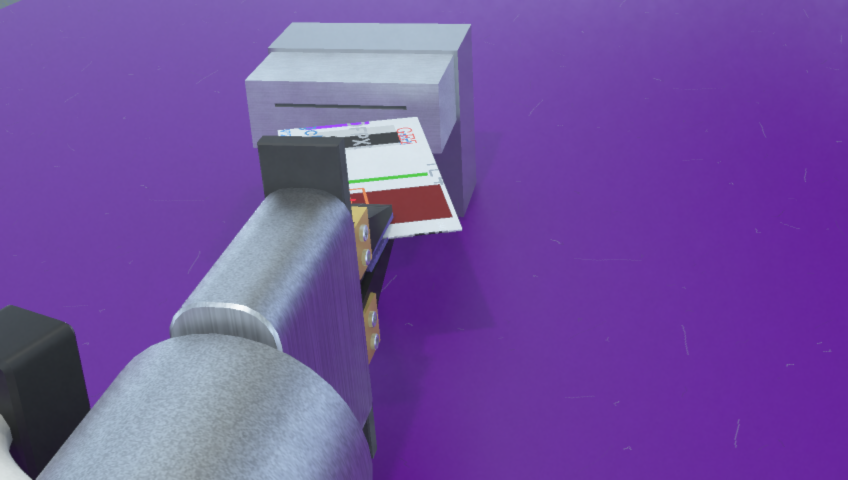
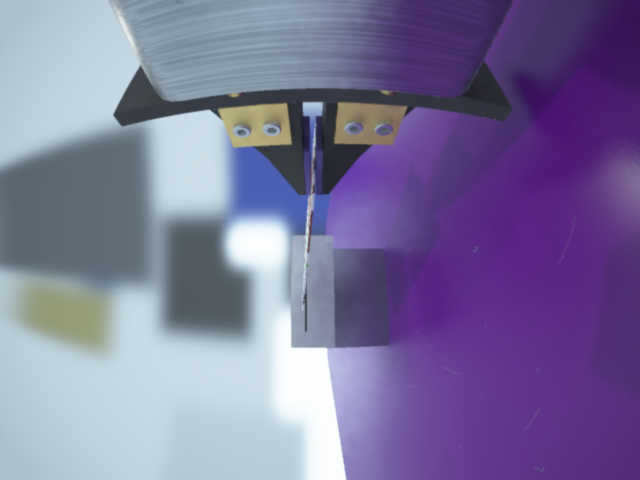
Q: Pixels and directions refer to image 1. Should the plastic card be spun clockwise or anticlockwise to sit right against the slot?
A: anticlockwise

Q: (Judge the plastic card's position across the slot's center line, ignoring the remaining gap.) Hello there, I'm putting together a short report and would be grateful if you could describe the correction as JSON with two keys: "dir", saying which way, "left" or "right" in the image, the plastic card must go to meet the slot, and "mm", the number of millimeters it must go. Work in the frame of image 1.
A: {"dir": "left", "mm": 8.2}

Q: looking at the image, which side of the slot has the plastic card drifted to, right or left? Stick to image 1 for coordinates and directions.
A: right

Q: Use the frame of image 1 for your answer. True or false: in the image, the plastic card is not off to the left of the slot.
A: True

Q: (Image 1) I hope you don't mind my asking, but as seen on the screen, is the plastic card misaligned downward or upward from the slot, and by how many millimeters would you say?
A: Upward, 0.8 mm

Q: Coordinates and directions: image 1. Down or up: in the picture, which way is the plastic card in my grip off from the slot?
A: up

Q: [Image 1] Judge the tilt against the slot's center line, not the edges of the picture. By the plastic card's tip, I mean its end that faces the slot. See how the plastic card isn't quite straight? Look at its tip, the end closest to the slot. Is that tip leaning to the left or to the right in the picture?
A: Left

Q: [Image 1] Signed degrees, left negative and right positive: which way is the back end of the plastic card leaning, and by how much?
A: +21.1°

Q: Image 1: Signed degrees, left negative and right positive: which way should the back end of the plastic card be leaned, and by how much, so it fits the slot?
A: -21.1°

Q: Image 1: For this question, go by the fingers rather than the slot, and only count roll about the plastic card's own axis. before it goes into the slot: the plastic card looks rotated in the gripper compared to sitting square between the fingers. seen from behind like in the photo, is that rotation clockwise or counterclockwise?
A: clockwise

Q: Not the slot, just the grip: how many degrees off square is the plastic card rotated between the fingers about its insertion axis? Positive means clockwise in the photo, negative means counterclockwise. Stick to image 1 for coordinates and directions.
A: 1.8°

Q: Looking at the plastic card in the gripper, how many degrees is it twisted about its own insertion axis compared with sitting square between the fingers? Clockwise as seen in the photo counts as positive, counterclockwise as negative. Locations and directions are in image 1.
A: 1.8°

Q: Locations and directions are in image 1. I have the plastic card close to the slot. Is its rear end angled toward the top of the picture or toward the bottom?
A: Bottom

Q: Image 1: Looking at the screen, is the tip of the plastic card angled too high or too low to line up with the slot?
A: Too high

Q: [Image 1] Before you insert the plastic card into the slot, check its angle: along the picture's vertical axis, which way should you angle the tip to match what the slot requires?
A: Down
